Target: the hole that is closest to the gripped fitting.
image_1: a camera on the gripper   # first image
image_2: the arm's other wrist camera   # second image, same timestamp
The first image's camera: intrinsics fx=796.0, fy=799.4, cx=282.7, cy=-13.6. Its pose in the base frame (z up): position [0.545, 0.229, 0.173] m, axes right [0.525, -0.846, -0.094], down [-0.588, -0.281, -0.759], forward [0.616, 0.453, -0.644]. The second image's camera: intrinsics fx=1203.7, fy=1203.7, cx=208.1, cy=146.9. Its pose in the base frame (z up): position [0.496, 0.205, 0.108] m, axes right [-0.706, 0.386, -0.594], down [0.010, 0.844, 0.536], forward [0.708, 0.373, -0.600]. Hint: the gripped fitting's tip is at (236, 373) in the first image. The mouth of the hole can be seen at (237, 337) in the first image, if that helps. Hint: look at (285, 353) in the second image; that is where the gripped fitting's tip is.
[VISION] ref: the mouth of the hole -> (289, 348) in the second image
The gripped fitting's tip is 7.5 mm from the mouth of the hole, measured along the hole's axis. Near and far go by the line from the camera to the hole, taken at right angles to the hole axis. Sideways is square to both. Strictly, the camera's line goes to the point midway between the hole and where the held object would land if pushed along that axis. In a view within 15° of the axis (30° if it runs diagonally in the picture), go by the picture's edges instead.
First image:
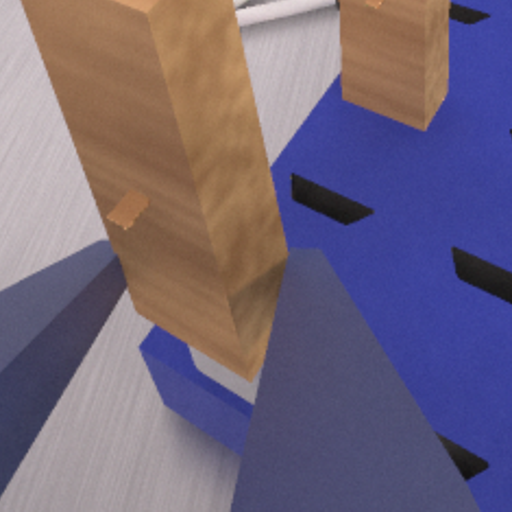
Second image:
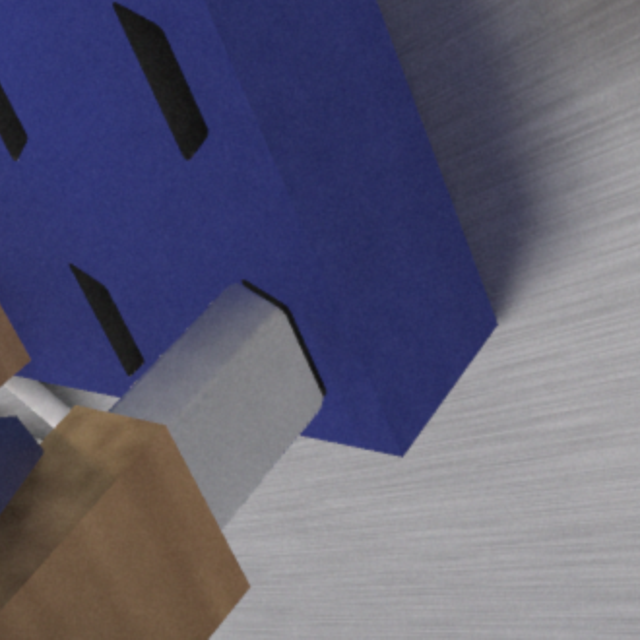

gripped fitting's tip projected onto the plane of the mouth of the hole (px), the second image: (321, 312)
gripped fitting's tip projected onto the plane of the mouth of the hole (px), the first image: (242, 392)
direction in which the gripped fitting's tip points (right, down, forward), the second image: [0.59, -0.54, 0.60]
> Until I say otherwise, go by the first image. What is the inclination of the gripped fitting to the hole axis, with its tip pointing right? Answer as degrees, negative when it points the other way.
0.0
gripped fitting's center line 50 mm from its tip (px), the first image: (187, 205)
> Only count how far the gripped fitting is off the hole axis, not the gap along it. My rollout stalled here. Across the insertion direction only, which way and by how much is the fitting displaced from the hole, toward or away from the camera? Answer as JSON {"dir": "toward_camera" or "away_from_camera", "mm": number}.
{"dir": "toward_camera", "mm": 10.0}
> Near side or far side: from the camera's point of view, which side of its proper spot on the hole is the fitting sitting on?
Near side
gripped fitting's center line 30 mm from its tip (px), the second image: (116, 548)
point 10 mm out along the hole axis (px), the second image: (243, 401)
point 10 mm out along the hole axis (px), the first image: (230, 310)
